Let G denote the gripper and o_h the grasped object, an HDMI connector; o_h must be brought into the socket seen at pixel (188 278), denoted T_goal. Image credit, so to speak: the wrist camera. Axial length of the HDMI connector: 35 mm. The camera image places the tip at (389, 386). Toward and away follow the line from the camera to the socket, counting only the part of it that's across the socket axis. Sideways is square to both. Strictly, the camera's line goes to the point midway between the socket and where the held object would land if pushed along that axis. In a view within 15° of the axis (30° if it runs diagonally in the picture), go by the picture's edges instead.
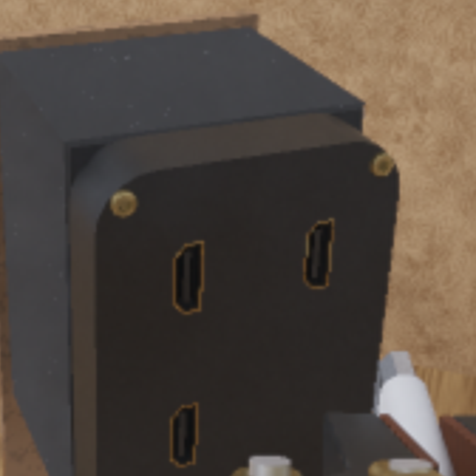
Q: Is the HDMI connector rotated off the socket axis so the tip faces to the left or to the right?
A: right

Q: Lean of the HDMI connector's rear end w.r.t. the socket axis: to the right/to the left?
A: left
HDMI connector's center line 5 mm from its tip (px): (394, 404)
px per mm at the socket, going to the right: 5.2
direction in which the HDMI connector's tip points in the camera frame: [0.02, -0.44, 0.90]
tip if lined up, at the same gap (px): (293, 410)
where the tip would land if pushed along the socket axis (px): (270, 262)
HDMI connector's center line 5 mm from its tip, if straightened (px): (405, 403)
